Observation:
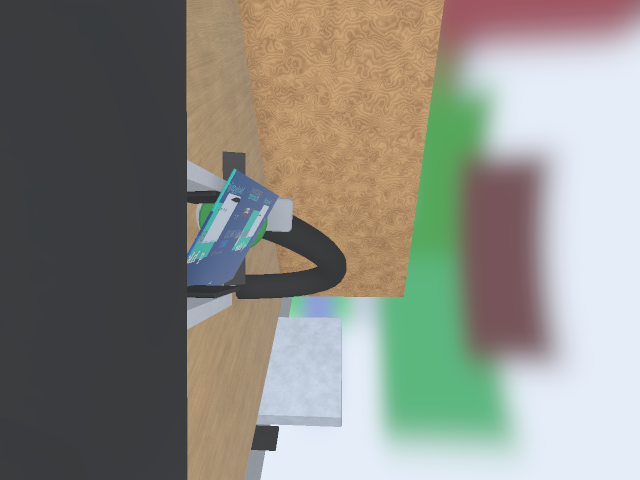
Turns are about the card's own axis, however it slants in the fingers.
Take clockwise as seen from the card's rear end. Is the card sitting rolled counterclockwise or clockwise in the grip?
clockwise

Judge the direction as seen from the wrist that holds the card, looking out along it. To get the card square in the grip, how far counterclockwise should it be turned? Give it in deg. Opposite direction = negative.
30

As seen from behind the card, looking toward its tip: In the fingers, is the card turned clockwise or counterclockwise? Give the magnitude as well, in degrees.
clockwise, 30 deg

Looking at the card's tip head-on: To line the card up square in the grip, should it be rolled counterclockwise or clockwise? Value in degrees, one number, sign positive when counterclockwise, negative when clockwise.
-30
